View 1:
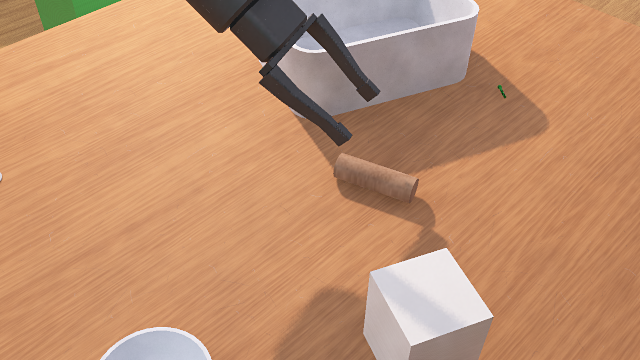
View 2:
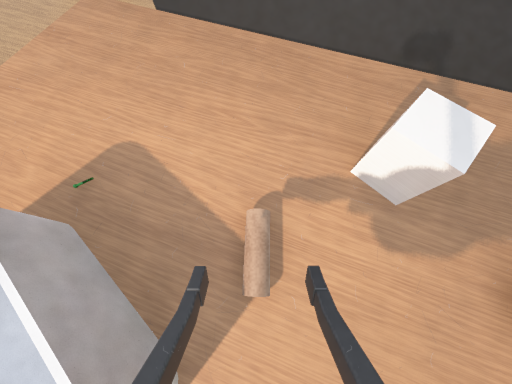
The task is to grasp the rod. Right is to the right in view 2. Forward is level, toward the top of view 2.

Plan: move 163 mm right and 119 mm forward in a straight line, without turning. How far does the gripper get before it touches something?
About 136 mm
